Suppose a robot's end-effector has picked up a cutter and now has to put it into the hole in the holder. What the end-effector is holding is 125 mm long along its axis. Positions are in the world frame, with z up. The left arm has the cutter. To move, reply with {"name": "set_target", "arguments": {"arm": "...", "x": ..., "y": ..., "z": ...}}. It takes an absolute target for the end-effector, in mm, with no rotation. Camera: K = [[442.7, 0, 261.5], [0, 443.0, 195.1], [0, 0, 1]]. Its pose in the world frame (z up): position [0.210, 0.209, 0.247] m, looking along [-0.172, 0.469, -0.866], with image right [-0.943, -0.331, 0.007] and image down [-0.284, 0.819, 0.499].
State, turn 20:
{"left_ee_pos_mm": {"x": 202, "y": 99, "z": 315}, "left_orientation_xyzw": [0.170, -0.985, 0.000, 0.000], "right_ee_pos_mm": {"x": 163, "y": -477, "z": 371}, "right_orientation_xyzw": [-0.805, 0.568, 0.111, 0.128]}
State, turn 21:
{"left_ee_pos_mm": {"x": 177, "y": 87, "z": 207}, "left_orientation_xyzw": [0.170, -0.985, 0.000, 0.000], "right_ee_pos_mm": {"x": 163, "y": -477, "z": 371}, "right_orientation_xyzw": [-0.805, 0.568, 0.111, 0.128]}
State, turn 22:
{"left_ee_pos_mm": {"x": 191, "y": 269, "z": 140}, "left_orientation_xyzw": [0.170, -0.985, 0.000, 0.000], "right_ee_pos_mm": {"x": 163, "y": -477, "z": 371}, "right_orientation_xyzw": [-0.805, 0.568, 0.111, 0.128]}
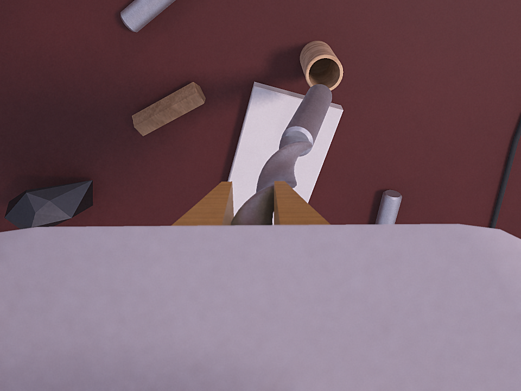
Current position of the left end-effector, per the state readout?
{"x": 191, "y": 269, "z": 140}
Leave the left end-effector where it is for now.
{"name": "set_target", "arguments": {"arm": "left", "x": 191, "y": 269, "z": 140}}
